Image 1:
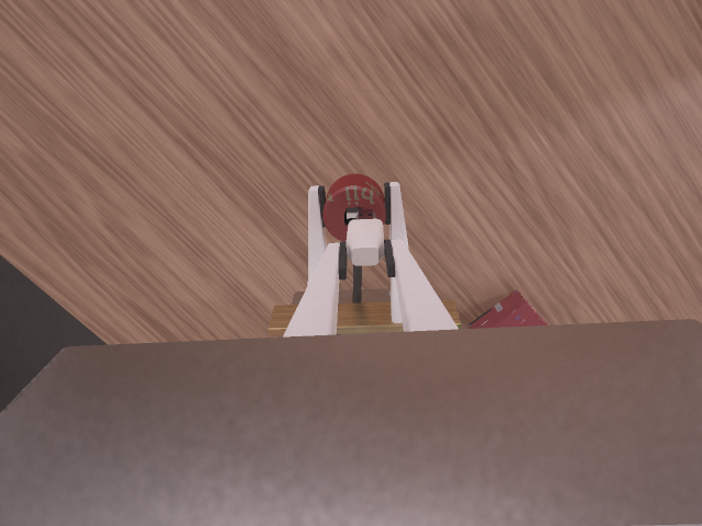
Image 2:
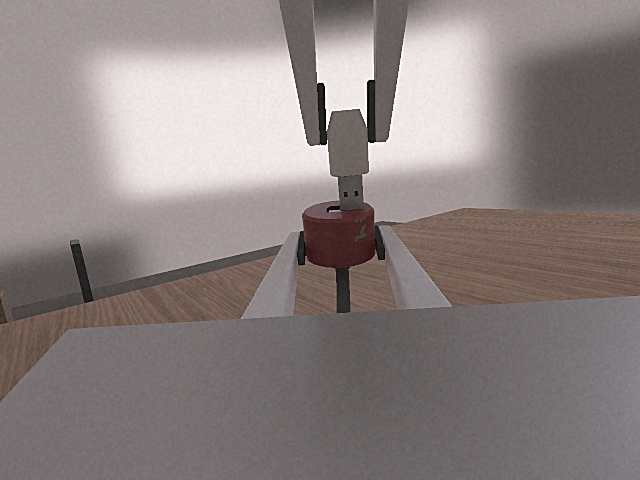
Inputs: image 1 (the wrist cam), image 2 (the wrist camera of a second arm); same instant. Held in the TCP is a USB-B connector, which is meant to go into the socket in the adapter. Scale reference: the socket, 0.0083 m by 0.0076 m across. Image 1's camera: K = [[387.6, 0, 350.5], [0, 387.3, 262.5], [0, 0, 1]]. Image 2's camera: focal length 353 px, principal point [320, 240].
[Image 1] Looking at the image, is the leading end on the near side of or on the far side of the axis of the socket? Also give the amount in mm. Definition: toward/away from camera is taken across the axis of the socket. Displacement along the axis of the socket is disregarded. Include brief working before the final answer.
Image 1: leading end at [366, 217], socket at [354, 216]
Image 2: leading end at [351, 207], socket at [338, 208]
Let g be the gap along the axis, d the offset away from image 1's camera, and s the offset to the right in image 1
s ≈ 4.7 mm
In image 1 it looks 0.2 mm out along the axis: 0.39 g + 0.92 d - 0.04 s = 0.2
In image 2 it looks 0.0 mm out along the axis: 0.96 g - 0.27 d - 0.03 s = 0.0
Solving: g = 0.2 mm, d = 0.3 mm
Answer: Far side, 0.3 mm

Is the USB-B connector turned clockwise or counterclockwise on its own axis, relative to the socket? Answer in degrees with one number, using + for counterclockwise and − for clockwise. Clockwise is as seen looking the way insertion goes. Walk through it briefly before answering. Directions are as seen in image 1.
Across its leading end, its midline runs from [356, 218] to [376, 217]
Matched to the socket, that would run from [356, 218] to [376, 217]
So it's rolled about 0°
Answer: 0
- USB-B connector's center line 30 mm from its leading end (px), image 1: [365, 253]
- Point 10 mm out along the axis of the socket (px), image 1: [353, 226]
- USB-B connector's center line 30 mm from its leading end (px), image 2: [345, 116]
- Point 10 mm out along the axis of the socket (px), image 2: [336, 180]
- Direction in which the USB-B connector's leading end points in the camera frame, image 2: [0.09, 0.93, 0.35]
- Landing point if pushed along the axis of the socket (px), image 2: [351, 208]
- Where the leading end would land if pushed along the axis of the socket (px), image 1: [366, 217]
